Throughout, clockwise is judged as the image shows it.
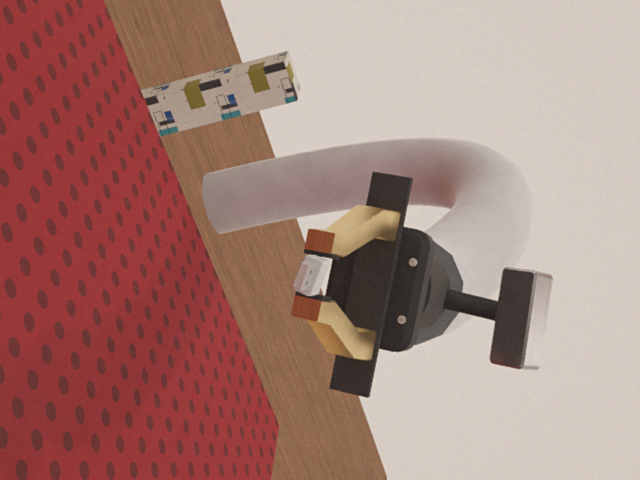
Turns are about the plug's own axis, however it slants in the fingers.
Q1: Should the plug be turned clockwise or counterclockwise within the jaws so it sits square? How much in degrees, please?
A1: 11° counterclockwise
